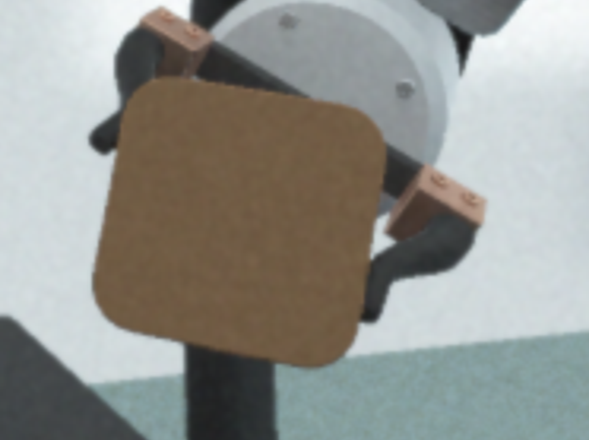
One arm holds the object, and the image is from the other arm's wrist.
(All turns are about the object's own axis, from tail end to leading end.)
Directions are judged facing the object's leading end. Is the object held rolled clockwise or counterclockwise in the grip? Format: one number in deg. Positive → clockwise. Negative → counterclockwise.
-23
